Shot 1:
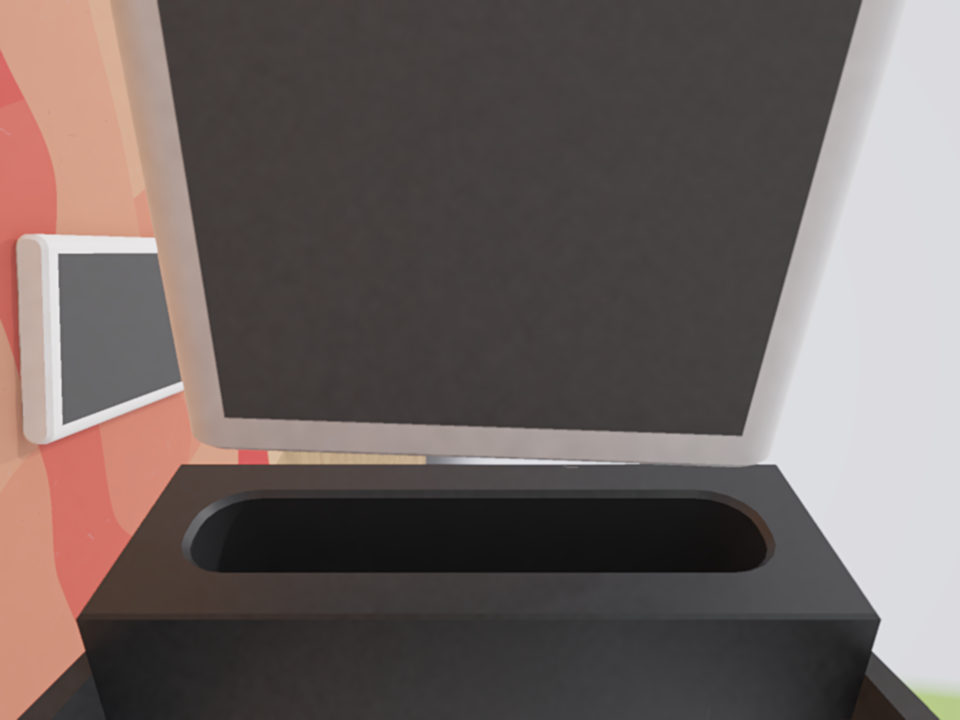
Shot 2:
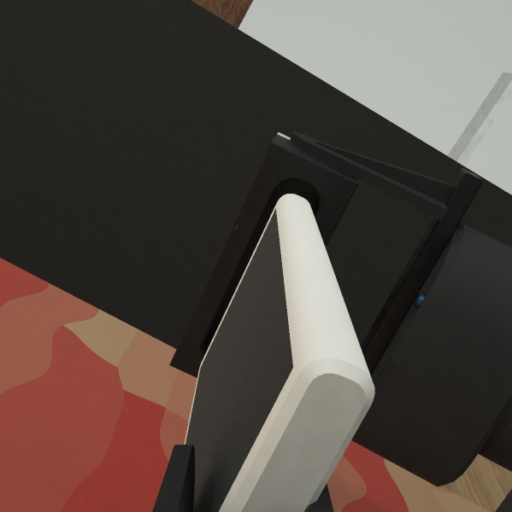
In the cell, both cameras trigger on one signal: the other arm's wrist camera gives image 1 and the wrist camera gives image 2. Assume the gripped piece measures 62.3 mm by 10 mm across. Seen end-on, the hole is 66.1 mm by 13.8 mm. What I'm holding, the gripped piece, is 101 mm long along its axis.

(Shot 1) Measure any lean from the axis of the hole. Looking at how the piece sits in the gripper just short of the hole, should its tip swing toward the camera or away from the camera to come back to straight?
Its tip should swing 5° toward the camera.
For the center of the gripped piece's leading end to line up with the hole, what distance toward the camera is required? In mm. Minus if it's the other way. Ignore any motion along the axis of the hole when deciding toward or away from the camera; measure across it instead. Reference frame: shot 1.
0
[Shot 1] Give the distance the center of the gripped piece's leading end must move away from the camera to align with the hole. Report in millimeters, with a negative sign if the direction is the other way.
0
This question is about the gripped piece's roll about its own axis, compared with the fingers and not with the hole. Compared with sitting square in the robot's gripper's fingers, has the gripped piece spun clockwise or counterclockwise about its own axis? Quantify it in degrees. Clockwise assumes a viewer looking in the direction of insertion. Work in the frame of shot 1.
22° clockwise
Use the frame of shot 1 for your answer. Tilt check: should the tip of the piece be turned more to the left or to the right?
right
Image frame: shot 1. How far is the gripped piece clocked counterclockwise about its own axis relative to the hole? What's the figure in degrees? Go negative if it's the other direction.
0
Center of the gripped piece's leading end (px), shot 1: (482, 437)
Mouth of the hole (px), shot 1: (478, 527)
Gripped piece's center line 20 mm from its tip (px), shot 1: (492, 269)
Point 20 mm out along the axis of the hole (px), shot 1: (478, 373)
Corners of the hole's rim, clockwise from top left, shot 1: (215, 493), (741, 493), (783, 568), (173, 568)
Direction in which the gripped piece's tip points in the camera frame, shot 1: [-0.04, 0.86, 0.50]
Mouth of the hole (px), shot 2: (258, 279)
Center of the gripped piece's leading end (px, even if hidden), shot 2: (253, 291)
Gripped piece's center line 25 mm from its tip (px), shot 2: (252, 326)
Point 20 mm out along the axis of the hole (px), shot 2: (250, 303)
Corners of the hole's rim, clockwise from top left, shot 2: (283, 174), (326, 194), (235, 375), (196, 357)
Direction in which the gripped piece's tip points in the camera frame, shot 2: [0.00, -0.29, 0.96]
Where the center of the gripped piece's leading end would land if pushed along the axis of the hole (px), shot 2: (257, 278)
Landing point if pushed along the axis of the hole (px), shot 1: (482, 525)
